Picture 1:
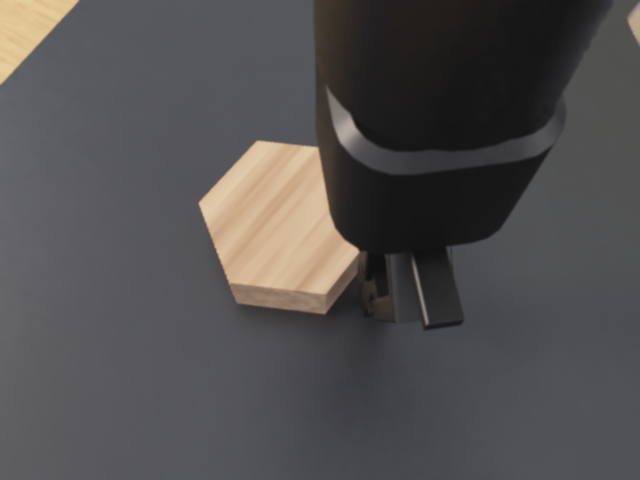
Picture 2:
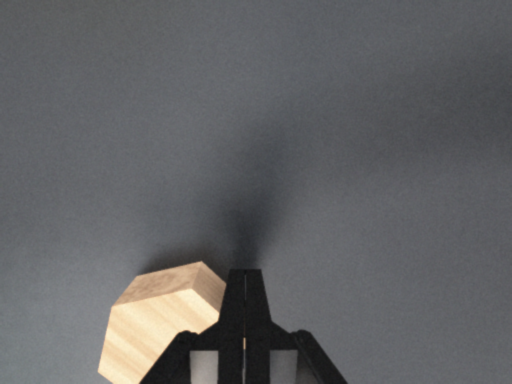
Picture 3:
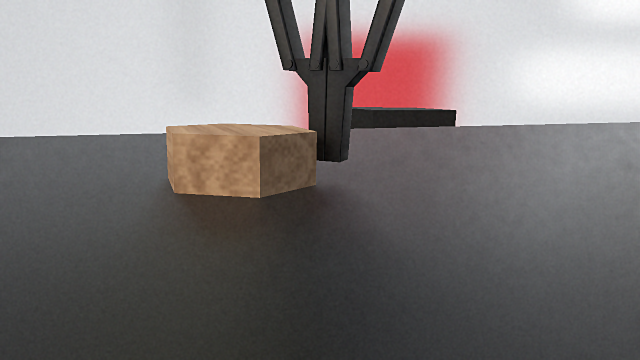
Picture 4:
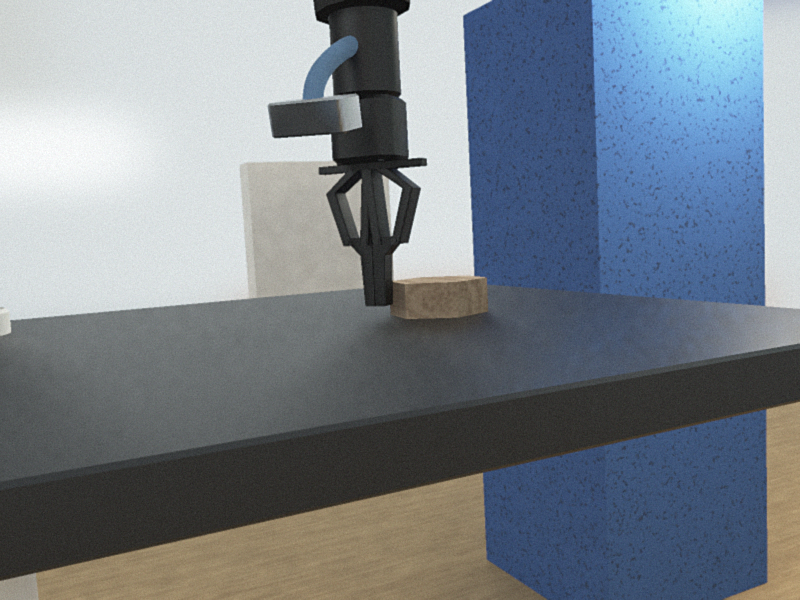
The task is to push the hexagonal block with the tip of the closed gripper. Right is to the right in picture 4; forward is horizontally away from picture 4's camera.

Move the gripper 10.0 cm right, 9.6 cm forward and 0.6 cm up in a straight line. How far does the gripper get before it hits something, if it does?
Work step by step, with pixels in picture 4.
Path of the gripper's tip: (379, 305) to (493, 281)
Height above the table: 1.0 cm to 1.6 cm
After 0.4 cm, a finger hits the hexagonal block at (396, 282).
Answer: About 0.4 cm
